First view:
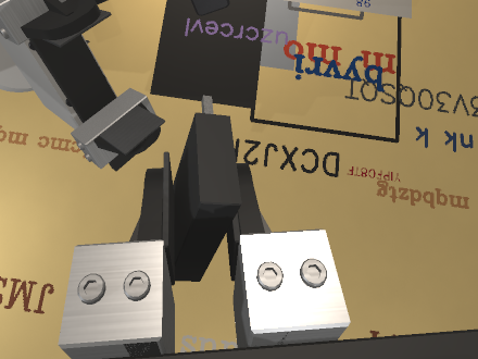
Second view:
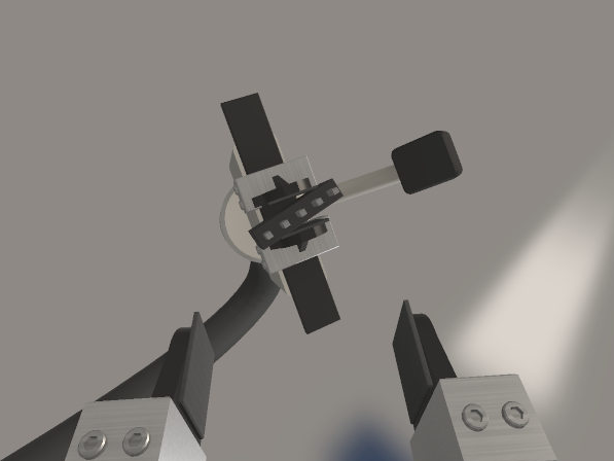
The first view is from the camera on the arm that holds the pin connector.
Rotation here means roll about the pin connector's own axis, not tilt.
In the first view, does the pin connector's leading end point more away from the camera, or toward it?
Away
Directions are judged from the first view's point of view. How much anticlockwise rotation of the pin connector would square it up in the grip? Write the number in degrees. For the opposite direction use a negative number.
13
